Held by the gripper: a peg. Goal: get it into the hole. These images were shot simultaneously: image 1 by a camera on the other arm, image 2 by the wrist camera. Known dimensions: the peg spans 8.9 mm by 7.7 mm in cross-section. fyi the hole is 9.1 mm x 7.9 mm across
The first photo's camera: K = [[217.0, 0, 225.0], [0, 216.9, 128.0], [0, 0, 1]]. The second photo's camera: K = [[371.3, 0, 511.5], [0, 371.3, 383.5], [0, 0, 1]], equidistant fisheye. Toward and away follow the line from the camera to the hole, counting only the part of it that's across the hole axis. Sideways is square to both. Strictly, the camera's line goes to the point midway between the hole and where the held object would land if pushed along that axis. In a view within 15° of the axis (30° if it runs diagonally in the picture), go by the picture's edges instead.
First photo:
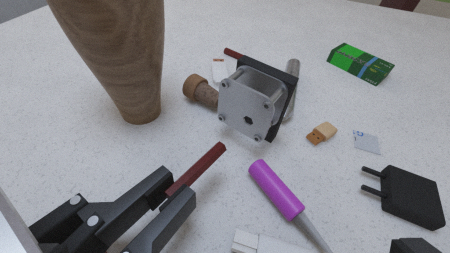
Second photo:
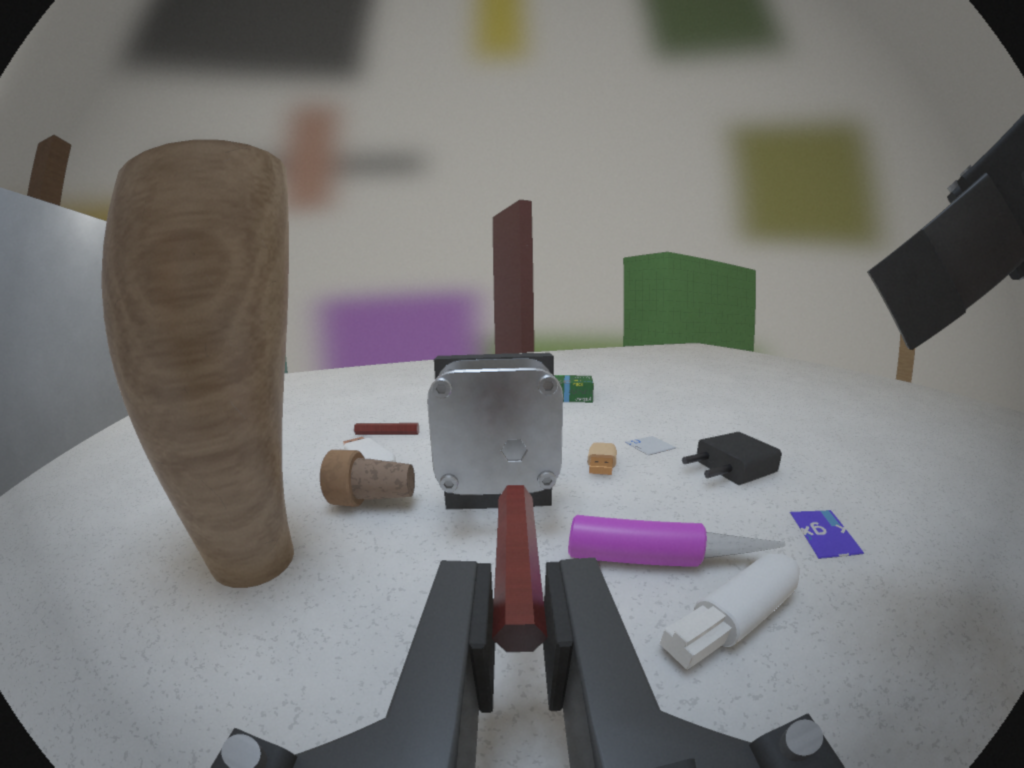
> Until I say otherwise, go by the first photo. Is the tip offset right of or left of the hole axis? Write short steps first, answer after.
Tip at (221, 146), hole at (247, 120)
Gap along the axis ≈ 31.7 mm
Pushed straight in, it lands at (245, 120)
Its miss has a component of 1.7 px left
Scale that way ≈ 1.31 px/mm
Offset = 1.7 / 1.31 = 1.3 mm
Answer: left
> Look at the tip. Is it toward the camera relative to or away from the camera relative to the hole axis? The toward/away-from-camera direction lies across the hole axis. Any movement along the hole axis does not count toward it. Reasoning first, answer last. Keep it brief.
The first photo: tip at (221, 146), hole at (247, 120)
The second photo: tip at (515, 497), hole at (514, 450)
Let g be the gap along the axis, d the offset away from the first photo's camera, and s the offset to the right in the first photo
s ≈ -1.3 mm
In the first photo it looks 24.8 mm out along the axis: 0.76 g + 0.65 d = 24.8
In the second photo it looks 12.6 mm out along the axis: 0.38 g + 0.81 d + 0.44 s = 12.6
Solving: g = 31.3 mm, d = 1.6 mm
Answer: away
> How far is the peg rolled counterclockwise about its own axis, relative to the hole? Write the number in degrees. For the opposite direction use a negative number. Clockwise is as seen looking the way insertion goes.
0
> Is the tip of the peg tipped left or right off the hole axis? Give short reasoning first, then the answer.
Tip at (221, 146)
30 mm back along its center line: (190, 176)
If it were straight, that would be at (192, 177)
The difference has a component of 2.1 px left
At about 1.65 px/mm, that's 2.1 / 1.65 = 1.3 mm
Its rear end leans asin(1.3 / 30) = 2° that way, so its tip points right
Answer: right
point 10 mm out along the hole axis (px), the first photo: (240, 128)
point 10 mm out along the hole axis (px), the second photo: (516, 462)
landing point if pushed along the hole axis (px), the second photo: (509, 452)
